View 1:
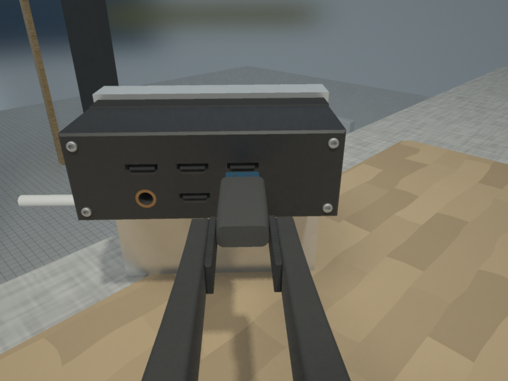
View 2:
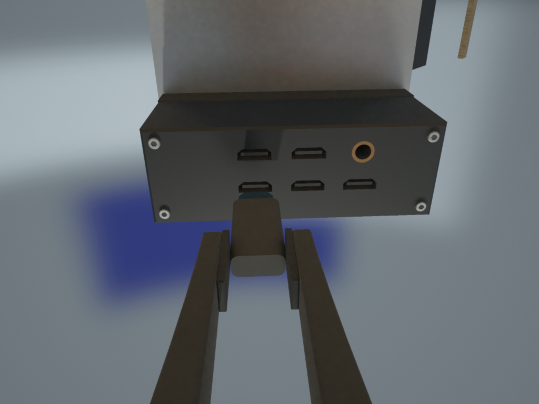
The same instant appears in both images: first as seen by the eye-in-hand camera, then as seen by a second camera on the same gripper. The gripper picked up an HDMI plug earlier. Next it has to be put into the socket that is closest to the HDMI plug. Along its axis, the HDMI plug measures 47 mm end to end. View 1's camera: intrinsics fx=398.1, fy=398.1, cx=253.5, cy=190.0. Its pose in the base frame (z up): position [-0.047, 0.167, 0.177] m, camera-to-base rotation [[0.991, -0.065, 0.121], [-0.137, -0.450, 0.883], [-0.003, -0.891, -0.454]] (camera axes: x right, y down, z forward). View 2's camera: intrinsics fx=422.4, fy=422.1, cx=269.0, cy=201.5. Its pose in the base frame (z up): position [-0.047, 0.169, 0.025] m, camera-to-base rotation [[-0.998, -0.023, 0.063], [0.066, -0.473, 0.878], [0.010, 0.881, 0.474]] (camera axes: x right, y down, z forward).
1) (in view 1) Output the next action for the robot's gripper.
It's lined up and straight, so slide it straight in.
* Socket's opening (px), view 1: (242, 167)
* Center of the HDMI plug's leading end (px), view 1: (242, 176)
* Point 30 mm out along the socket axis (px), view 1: (242, 199)
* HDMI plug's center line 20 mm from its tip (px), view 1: (242, 198)
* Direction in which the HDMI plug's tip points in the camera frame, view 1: [-0.03, -0.45, 0.89]
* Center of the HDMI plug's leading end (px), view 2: (255, 196)
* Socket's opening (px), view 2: (255, 187)
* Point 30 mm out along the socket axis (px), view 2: (256, 223)
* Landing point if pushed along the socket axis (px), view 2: (255, 187)
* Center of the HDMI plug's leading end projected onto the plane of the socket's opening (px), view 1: (242, 168)
